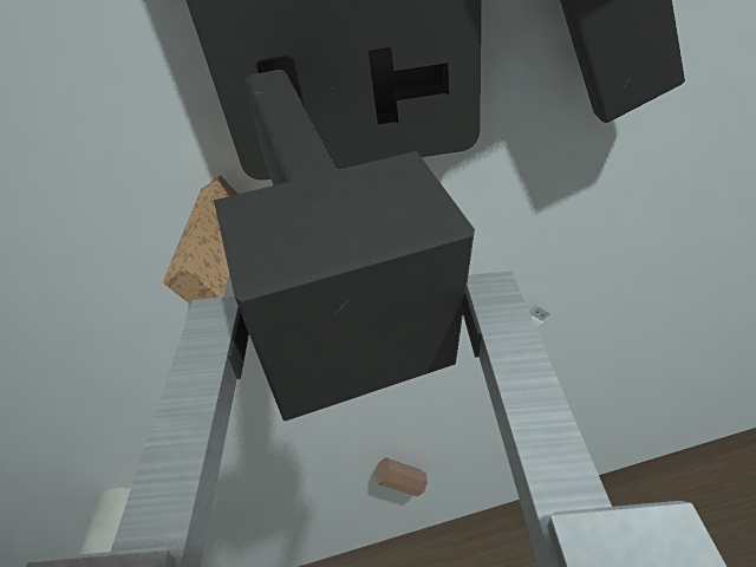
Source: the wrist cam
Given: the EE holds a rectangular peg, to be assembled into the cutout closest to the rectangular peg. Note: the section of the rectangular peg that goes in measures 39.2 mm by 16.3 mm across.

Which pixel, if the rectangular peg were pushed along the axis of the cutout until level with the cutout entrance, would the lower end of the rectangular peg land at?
[281, 90]
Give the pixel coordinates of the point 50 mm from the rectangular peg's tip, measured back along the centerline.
[303, 187]
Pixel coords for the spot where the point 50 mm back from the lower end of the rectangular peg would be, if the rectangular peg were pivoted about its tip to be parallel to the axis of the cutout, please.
[260, 177]
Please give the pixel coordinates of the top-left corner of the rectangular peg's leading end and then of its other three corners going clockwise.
[245, 77], [283, 69], [299, 154], [266, 162]
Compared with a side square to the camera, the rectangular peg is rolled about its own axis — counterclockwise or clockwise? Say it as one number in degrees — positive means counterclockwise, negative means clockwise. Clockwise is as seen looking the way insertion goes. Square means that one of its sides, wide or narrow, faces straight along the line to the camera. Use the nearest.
-10.5
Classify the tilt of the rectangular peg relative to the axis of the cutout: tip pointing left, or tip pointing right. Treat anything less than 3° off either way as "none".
Left
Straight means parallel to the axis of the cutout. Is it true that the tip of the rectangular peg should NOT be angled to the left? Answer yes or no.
yes
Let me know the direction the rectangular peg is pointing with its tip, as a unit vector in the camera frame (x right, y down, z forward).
[-0.33, -0.70, 0.64]
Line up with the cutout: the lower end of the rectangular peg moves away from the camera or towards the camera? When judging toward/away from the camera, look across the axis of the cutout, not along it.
Away
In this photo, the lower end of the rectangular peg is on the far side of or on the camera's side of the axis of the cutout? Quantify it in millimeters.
Camera's side, 5.8 mm
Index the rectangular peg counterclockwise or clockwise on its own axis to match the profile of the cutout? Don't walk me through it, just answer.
Counterclockwise
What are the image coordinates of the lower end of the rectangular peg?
[274, 118]
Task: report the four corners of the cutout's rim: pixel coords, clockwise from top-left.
[254, 62], [291, 57], [310, 141], [277, 146]
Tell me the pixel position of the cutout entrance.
[284, 104]
